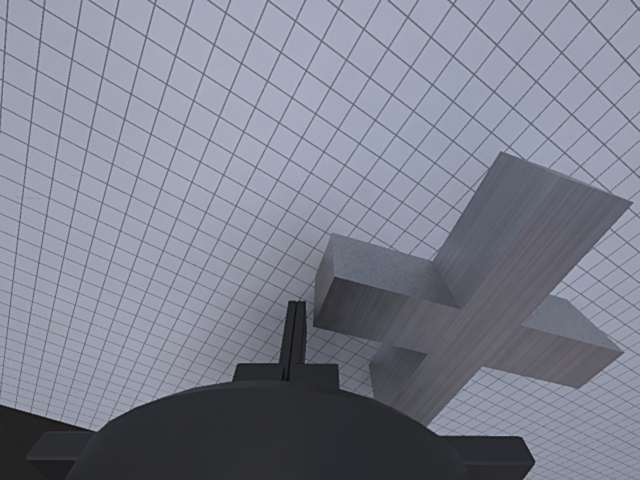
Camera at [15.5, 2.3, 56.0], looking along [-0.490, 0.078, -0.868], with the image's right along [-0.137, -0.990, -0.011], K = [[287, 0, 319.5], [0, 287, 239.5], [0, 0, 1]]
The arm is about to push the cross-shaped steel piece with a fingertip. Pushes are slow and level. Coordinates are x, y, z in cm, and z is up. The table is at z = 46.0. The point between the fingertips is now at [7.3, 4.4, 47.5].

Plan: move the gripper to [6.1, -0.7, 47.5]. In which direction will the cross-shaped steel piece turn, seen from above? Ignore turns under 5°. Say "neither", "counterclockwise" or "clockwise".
neither

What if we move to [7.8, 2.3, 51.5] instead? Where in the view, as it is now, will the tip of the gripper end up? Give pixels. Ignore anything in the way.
[362, 402]

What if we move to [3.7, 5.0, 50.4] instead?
[292, 443]

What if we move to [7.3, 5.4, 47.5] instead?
[274, 318]
